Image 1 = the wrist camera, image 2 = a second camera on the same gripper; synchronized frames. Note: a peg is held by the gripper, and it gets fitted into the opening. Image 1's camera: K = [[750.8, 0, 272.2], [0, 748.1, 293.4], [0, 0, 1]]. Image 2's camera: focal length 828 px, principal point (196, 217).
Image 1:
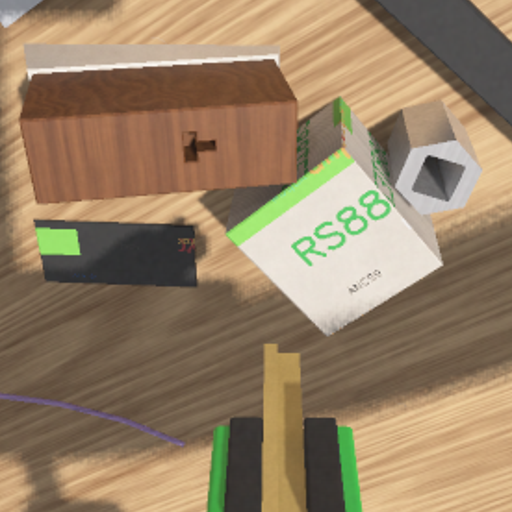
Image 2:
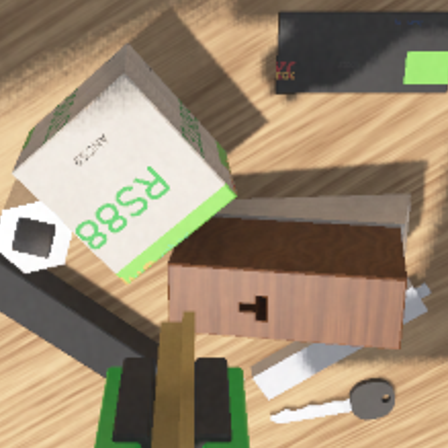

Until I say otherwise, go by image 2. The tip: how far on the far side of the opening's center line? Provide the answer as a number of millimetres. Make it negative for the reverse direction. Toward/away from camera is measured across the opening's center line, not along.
-25.3
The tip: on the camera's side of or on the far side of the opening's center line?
Camera's side
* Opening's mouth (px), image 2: (252, 308)
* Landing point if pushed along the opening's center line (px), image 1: (246, 232)
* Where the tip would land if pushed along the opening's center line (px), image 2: (214, 224)
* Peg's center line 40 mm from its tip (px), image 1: (283, 486)
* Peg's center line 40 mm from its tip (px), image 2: (173, 430)
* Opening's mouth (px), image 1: (200, 147)
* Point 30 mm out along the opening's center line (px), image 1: (210, 194)
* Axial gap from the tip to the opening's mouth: 61.3 mm
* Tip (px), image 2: (177, 326)
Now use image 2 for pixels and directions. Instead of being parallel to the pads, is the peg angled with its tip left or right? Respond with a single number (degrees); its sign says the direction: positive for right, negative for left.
0
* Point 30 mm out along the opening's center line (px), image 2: (242, 359)
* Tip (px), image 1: (281, 357)
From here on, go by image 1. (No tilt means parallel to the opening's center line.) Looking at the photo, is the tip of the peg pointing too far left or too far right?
It's pointing too far right.
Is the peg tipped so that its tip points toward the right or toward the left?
Its tip points toward the right.
